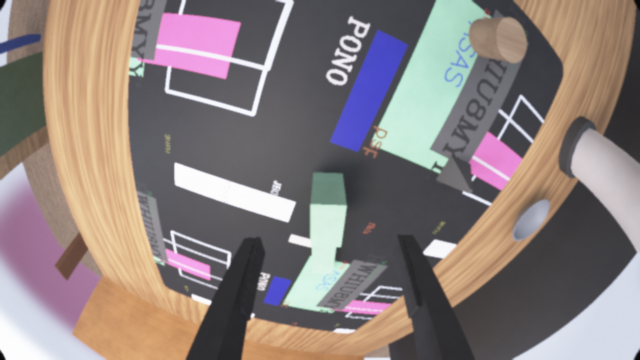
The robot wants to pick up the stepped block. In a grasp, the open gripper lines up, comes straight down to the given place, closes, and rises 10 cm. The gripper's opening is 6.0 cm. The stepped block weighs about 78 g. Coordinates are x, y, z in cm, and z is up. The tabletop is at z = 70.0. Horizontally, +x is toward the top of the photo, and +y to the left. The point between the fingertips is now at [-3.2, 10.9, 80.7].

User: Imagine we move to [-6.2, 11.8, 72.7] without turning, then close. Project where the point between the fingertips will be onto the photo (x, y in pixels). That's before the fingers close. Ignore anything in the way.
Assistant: [315, 192]

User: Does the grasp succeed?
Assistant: Yes.

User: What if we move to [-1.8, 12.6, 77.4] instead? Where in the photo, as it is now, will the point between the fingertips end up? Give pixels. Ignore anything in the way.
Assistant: [295, 177]

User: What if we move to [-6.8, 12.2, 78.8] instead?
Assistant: [305, 258]

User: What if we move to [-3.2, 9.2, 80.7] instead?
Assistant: [366, 245]

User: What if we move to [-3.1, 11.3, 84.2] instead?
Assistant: [318, 316]
